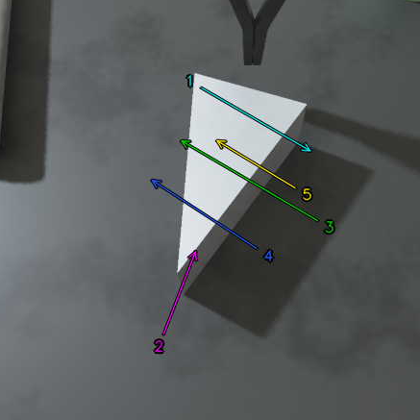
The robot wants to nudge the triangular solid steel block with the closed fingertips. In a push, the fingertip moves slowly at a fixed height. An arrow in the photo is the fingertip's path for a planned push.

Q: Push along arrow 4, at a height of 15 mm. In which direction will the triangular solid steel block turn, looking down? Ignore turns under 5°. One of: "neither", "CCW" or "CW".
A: CW
